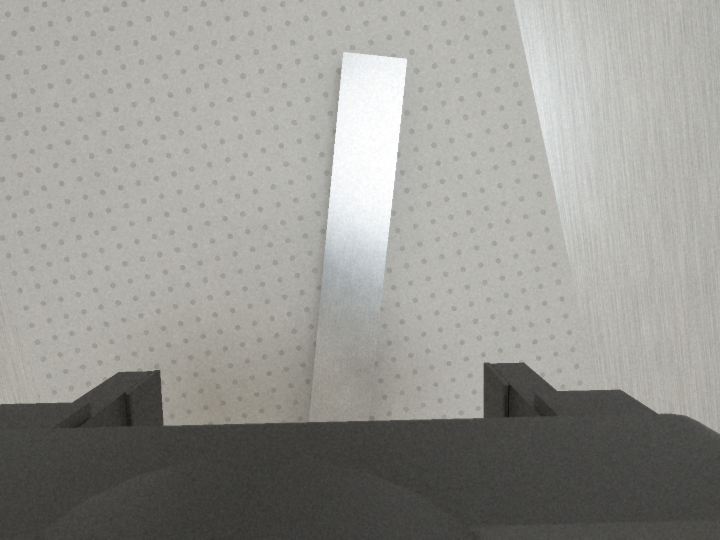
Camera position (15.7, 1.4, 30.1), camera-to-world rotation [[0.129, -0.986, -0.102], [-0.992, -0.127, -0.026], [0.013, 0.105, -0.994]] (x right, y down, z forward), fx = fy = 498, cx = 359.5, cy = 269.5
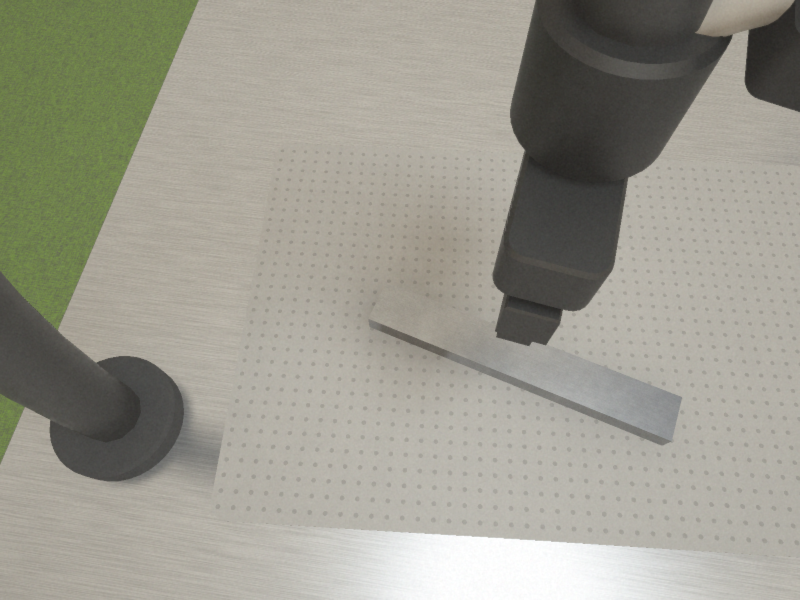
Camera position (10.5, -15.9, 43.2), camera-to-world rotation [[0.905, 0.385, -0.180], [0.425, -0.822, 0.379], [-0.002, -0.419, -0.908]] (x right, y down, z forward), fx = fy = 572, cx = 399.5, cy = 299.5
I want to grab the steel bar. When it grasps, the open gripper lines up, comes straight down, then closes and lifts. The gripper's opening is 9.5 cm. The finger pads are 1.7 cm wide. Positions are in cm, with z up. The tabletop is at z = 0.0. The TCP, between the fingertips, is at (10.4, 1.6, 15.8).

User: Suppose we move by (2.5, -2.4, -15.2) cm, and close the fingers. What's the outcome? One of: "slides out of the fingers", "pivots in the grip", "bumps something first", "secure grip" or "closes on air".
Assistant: secure grip

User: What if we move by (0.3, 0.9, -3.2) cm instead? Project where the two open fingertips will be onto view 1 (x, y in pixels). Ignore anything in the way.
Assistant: (171, 355) and (437, 349)

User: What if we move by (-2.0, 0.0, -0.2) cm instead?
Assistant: (159, 456) and (471, 449)

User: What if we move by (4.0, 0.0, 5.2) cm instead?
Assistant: (75, 288) and (588, 277)

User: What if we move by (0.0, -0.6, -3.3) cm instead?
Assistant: (213, 366) and (475, 360)

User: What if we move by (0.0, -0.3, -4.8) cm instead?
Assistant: (217, 354) and (459, 348)

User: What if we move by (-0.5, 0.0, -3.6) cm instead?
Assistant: (198, 377) and (455, 371)
